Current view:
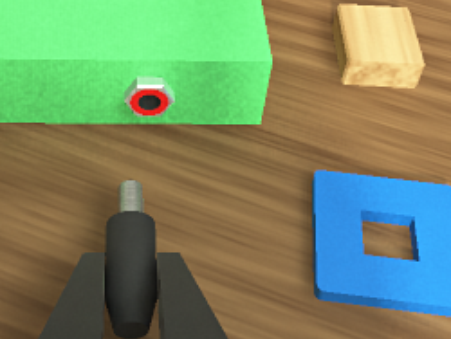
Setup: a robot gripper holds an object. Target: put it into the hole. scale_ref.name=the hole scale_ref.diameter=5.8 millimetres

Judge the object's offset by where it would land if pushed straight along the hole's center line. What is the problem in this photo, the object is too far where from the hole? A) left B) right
A
